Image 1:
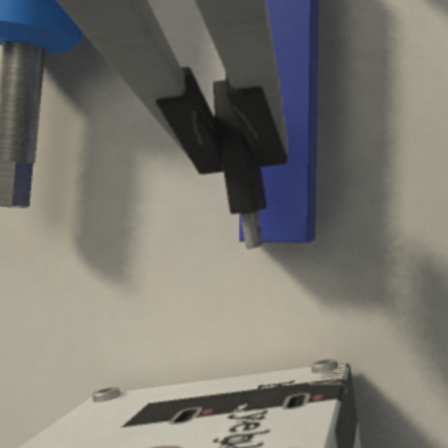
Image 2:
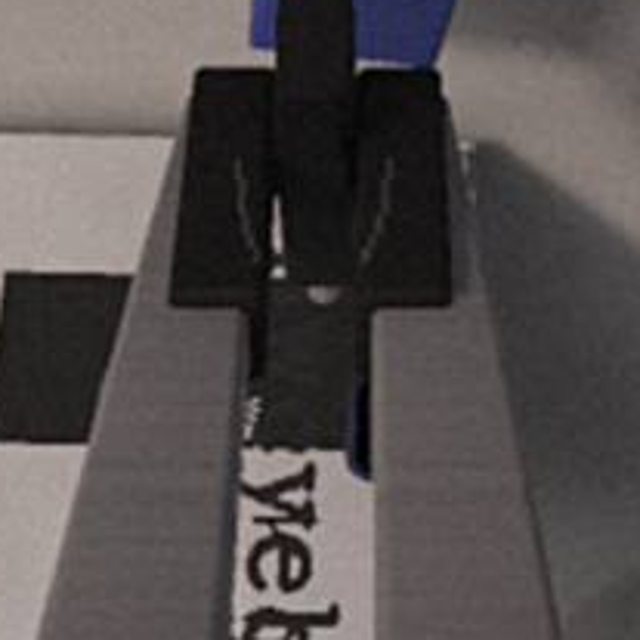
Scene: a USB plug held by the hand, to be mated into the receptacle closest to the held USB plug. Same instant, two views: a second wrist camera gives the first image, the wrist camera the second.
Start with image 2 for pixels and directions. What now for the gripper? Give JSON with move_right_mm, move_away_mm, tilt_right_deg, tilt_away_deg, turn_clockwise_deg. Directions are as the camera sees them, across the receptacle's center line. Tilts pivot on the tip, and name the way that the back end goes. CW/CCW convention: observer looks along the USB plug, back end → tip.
{"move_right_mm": 3.9, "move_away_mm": 0.3, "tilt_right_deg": 1, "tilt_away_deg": 1, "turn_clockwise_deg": 1}
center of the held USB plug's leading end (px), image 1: x=254, y=246
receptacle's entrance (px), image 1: x=296, y=401
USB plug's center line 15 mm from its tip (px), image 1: x=243, y=170
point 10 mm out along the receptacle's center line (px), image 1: x=289, y=351
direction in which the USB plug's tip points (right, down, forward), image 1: [0.14, 0.99, 0.05]
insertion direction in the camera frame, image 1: [0.13, 0.99, 0.03]
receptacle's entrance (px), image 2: x=373, y=425
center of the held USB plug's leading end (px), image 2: x=325, y=256
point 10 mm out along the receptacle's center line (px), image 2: x=374, y=375
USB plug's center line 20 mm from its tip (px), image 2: x=317, y=122
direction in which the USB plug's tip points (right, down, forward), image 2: [0.00, 0.57, 0.82]
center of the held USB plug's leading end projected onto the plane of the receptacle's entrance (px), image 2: x=329, y=429
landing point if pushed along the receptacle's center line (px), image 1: x=276, y=404
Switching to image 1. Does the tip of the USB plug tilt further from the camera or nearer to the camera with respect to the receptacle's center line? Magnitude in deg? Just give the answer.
further, 1 degree
